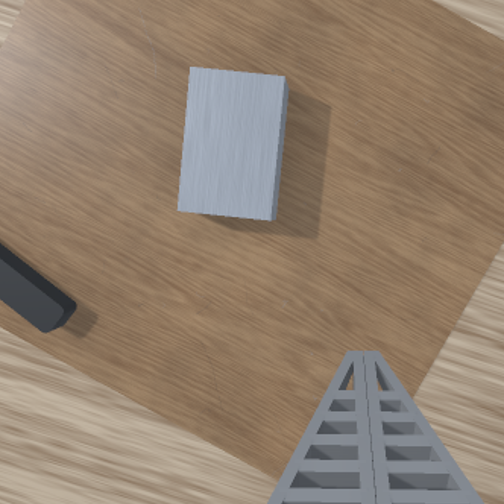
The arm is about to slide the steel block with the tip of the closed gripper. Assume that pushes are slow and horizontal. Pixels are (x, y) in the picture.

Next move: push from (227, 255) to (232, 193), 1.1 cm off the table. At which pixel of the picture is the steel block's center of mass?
(235, 147)

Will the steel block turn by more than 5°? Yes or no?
No
